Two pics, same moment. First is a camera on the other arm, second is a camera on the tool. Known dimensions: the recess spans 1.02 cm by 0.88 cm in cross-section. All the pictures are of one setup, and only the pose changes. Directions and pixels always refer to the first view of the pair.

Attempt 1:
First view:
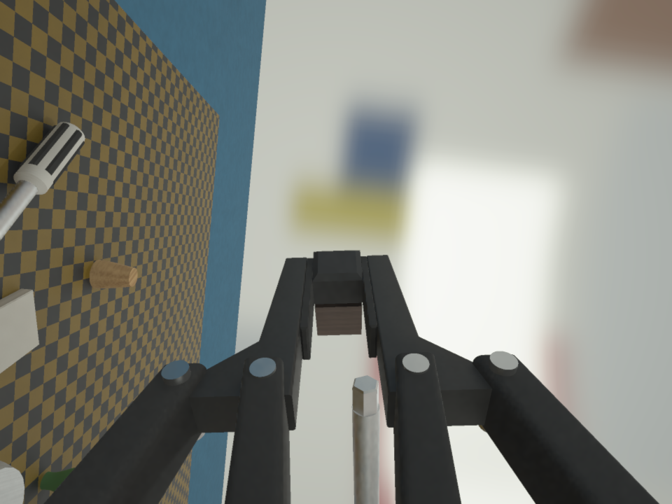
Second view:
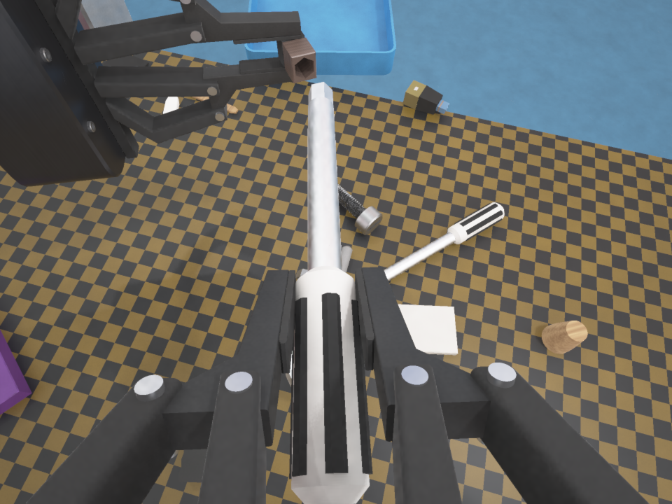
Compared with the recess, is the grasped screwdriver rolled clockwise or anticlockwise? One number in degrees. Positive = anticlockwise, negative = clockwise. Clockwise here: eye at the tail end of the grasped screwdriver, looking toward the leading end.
-18
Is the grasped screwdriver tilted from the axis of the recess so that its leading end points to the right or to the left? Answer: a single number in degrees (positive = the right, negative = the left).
-1
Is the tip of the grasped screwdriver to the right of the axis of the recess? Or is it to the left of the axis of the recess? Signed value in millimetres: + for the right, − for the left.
8.5
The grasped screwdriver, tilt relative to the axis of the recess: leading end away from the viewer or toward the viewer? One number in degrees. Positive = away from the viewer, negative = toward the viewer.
20
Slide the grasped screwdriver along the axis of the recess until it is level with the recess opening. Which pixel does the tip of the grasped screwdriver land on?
x=367, y=329
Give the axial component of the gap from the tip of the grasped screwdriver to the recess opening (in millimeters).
29.5 mm

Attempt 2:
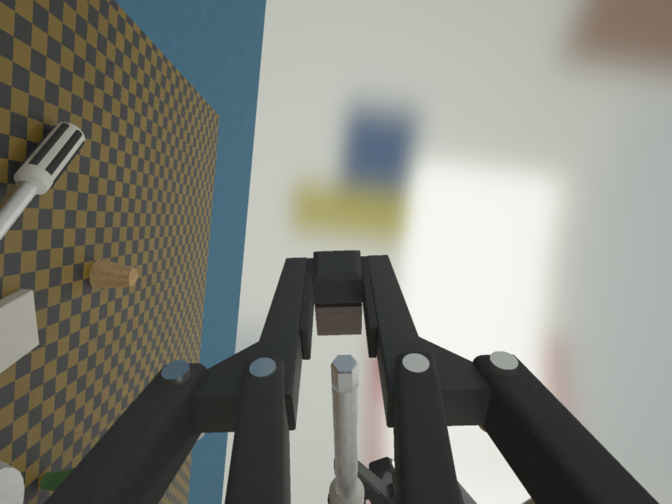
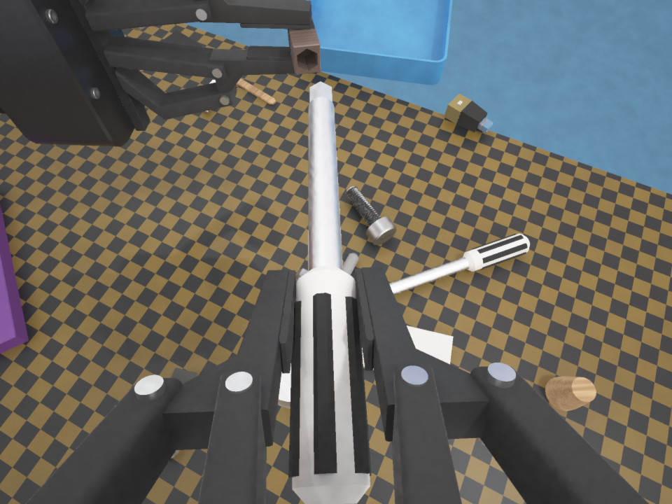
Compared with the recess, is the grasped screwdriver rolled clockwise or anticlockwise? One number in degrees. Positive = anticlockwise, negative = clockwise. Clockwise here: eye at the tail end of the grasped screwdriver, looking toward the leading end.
0
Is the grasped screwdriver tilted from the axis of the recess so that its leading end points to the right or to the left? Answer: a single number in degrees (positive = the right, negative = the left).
0
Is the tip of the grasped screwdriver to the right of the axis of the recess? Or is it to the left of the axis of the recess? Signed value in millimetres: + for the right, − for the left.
1.5
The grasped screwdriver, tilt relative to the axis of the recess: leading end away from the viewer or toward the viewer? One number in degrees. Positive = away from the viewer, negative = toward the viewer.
9
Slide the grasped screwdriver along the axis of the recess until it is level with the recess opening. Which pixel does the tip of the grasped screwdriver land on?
x=343, y=316
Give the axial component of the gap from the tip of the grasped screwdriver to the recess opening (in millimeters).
25.0 mm

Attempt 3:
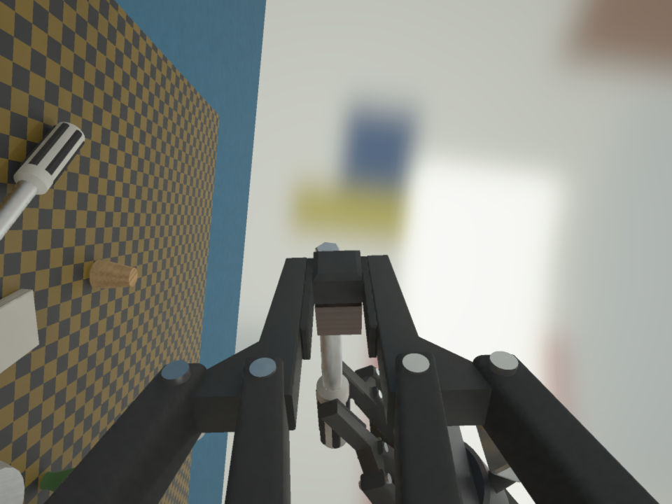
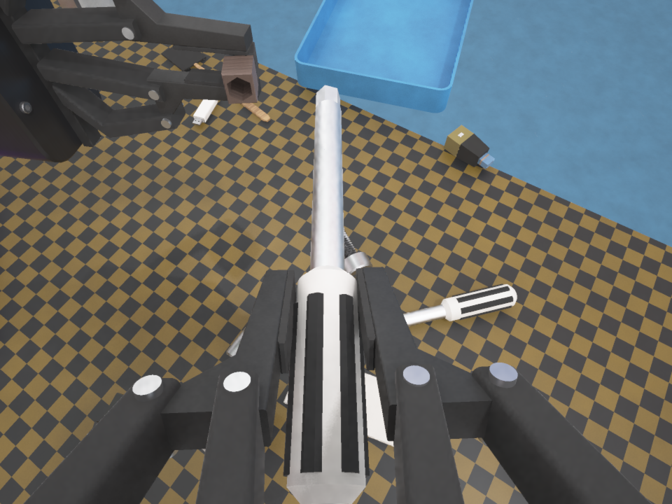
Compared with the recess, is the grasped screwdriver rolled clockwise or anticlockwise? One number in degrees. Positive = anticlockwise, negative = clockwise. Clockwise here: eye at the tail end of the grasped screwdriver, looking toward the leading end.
14
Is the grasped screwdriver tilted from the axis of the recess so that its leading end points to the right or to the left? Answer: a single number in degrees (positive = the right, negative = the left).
1
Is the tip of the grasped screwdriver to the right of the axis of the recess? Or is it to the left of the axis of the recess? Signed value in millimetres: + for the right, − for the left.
-2.6
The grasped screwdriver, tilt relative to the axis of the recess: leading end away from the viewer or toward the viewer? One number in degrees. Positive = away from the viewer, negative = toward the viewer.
4
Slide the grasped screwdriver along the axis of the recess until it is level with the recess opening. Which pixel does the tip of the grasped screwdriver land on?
x=327, y=246
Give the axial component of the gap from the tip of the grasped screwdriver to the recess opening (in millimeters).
1.0 mm

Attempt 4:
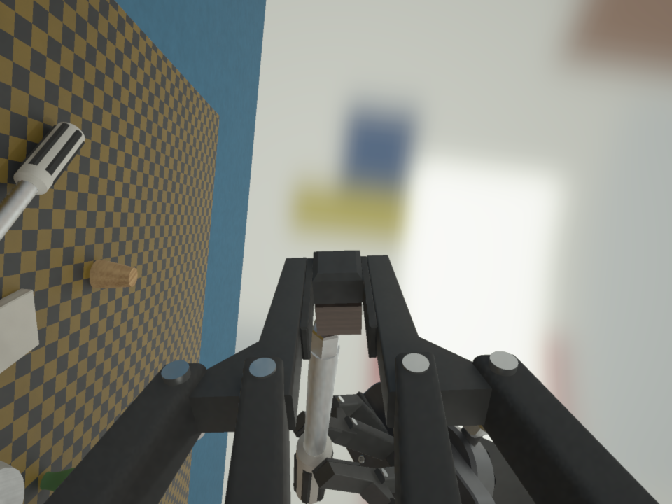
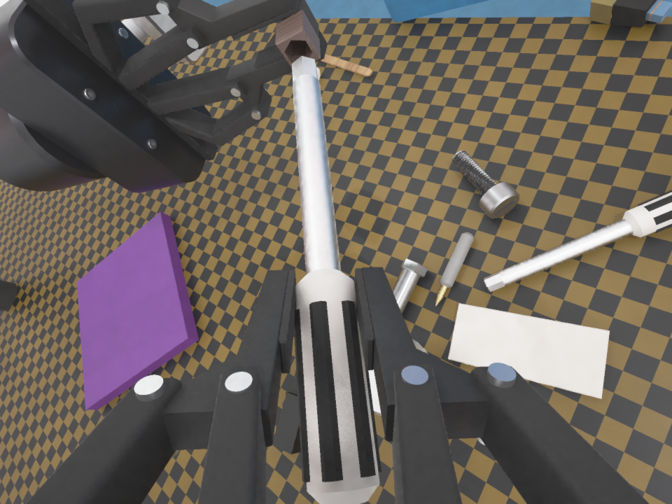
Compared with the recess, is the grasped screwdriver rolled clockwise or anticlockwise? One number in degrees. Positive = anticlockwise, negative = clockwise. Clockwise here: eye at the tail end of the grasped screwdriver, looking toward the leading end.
-18
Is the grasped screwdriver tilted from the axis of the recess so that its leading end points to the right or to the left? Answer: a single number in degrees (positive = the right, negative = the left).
6
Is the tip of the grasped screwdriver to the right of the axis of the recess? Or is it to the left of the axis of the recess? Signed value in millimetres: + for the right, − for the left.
-3.8
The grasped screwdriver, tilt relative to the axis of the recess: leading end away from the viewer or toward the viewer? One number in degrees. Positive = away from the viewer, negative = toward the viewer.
0
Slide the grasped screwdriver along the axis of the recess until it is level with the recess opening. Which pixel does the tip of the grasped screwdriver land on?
x=326, y=320
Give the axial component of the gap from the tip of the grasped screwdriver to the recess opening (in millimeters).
3.3 mm
